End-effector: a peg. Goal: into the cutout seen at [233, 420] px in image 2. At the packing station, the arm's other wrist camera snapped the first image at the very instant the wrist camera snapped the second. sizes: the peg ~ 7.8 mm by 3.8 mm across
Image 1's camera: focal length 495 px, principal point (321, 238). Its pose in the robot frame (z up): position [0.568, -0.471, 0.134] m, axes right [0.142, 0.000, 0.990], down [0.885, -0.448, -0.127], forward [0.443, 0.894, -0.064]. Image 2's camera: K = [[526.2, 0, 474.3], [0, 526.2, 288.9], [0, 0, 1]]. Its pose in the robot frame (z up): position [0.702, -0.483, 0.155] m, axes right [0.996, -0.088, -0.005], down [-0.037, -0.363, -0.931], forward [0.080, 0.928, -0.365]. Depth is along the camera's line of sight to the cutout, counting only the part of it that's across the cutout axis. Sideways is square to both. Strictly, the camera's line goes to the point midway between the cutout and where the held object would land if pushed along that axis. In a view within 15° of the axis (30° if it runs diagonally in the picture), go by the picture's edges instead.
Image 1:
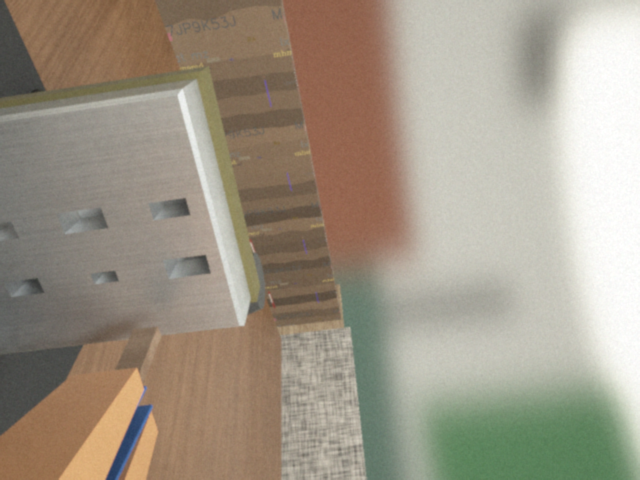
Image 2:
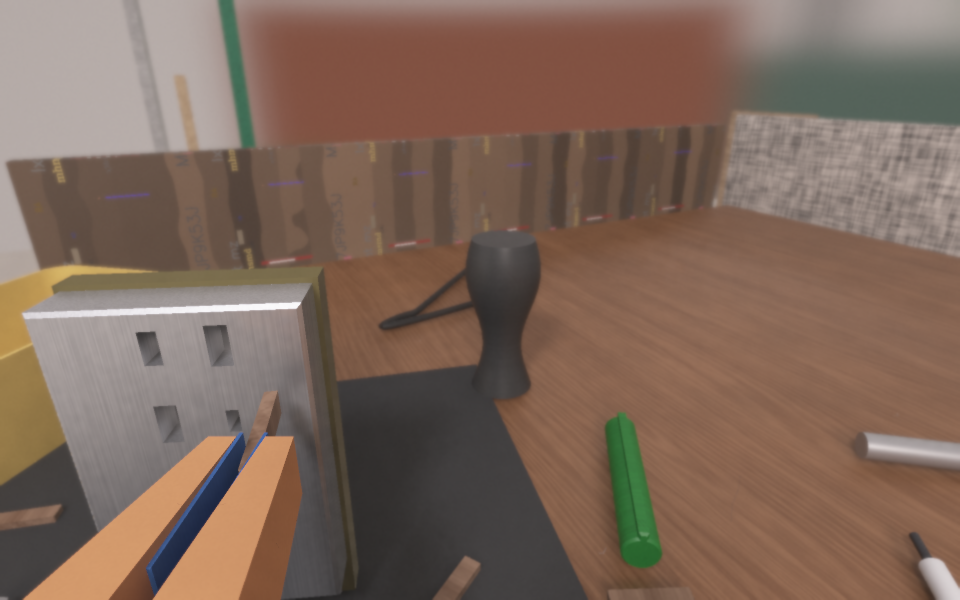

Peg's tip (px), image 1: (147, 331)
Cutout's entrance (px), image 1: (104, 277)
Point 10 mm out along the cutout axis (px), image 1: (91, 294)
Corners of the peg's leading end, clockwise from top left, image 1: (133, 328), (158, 325), (161, 334), (137, 337)
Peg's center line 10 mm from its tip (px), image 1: (137, 355)
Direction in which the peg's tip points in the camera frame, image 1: [-0.01, -0.53, 0.85]
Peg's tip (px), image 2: (273, 401)
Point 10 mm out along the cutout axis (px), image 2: (222, 440)
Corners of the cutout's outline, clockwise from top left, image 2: (225, 410), (238, 409), (242, 431), (229, 431)
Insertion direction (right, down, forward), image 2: [-0.09, -0.36, 0.93]
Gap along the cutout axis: 8.9 mm
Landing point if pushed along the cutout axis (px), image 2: (280, 385)
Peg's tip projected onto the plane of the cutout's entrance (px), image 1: (156, 314)
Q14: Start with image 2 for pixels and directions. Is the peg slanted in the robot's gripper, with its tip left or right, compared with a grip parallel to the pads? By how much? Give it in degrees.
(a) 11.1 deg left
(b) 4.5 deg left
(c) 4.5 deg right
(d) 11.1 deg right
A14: a
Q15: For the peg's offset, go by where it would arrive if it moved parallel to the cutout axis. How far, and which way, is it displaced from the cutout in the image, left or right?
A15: 7.6 mm right
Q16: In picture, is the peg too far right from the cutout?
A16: Yes
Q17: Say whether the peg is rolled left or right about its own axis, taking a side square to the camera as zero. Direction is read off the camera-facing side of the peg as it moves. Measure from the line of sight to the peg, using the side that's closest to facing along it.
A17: Left
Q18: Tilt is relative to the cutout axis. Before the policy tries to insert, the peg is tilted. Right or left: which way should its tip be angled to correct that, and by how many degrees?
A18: Right, 4.9 degrees
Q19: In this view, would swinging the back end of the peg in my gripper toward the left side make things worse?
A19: No
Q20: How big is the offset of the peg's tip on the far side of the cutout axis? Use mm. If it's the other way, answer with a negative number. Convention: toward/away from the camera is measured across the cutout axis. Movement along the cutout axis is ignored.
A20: -18.5
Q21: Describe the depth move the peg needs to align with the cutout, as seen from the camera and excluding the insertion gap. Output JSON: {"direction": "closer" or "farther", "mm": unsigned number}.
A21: {"direction": "farther", "mm": 18.5}
